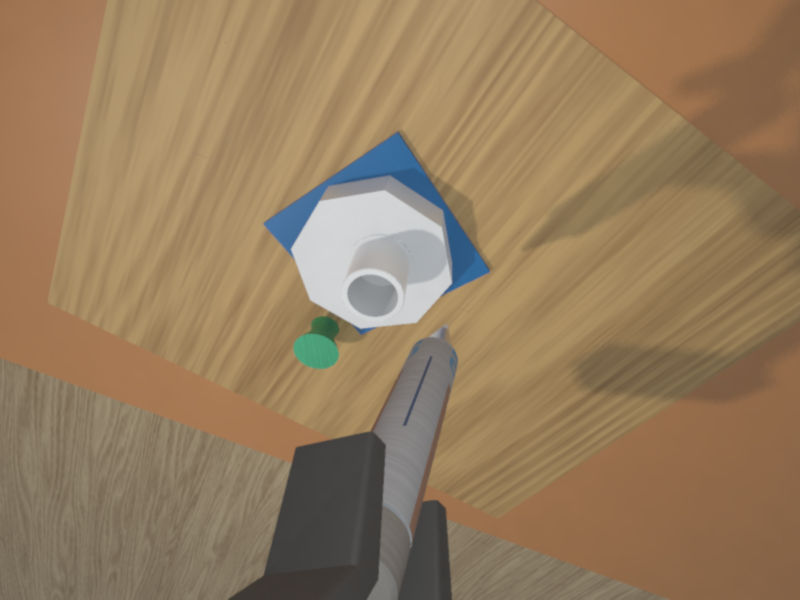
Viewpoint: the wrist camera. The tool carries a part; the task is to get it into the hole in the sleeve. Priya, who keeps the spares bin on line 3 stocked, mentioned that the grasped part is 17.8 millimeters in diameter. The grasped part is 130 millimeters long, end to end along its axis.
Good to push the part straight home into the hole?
Not yet. Tilt the part's tail end 9.0° right and 15.9° farther from the camera, pivoting on its leading end. Shift the part 33.2 mm left and 6.1 mm closer to the camera. Then slide it straight in.
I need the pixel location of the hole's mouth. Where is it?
(372, 296)
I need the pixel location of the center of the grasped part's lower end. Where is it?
(446, 326)
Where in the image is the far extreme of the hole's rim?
(370, 316)
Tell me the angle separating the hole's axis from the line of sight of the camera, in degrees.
36.0
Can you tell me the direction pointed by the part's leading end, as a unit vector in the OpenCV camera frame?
[0.24, -0.29, 0.93]
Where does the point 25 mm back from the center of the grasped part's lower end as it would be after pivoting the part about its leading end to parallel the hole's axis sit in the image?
(444, 366)
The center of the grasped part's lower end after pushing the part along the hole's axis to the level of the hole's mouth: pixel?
(446, 318)
